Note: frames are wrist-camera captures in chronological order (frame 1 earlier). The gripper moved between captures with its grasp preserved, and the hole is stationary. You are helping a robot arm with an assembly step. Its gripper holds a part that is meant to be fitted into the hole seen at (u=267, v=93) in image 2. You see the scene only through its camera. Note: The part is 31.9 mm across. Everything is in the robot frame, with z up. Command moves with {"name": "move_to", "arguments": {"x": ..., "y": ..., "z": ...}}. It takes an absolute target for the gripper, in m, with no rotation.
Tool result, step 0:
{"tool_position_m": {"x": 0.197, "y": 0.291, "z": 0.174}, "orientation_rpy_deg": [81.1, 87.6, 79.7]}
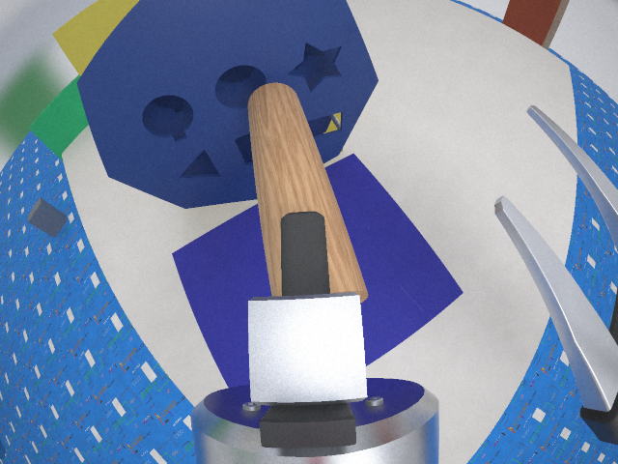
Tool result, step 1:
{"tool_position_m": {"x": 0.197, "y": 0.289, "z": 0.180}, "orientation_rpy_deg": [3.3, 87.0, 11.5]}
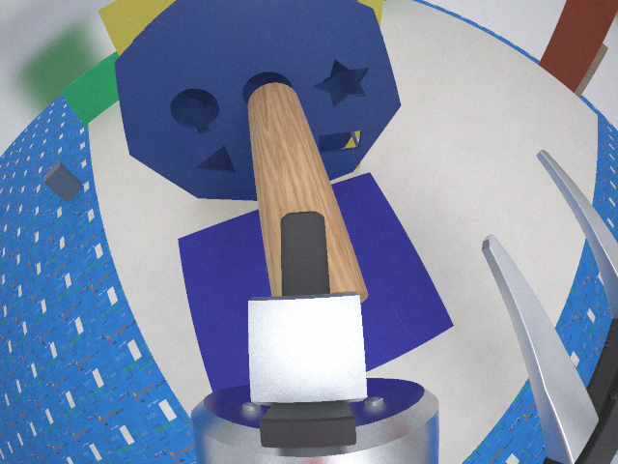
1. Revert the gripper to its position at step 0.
{"name": "move_to", "arguments": {"x": 0.197, "y": 0.291, "z": 0.174}}

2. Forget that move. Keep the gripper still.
{"name": "move_to", "arguments": {"x": 0.197, "y": 0.289, "z": 0.180}}
